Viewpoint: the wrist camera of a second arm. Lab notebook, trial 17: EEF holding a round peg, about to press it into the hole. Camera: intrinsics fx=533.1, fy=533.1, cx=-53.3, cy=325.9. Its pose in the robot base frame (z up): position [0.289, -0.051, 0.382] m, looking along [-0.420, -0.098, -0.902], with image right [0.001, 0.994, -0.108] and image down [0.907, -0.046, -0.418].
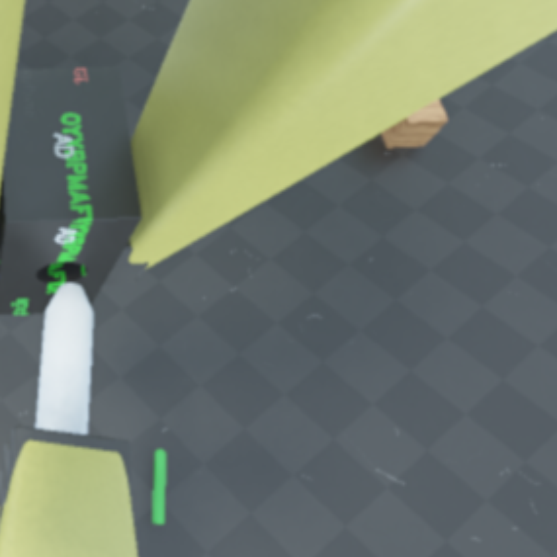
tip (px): x=71, y=288
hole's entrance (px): x=61, y=273
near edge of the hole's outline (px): x=59, y=262
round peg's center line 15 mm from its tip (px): x=66, y=356
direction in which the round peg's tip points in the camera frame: [0.14, -0.93, 0.34]
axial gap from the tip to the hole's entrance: 2.5 mm
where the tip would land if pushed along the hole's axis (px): x=69, y=277

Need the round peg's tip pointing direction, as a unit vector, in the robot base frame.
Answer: [-0.99, 0.15, 0.07]

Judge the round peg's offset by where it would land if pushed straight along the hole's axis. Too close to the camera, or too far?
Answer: Too far.

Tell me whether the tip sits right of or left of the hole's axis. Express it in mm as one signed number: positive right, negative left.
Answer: 1.7

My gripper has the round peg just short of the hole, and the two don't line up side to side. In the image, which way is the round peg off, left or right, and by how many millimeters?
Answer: Right, 1.7 mm

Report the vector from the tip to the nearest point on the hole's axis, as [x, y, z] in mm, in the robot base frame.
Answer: [0.2, -2.0, 2.2]

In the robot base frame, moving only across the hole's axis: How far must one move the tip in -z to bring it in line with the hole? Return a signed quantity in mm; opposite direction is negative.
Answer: -2.2

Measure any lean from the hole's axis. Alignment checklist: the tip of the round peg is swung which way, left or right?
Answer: right

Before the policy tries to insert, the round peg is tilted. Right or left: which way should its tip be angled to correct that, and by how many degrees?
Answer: Left, 8 degrees

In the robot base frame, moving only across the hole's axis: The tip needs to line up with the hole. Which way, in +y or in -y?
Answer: -y
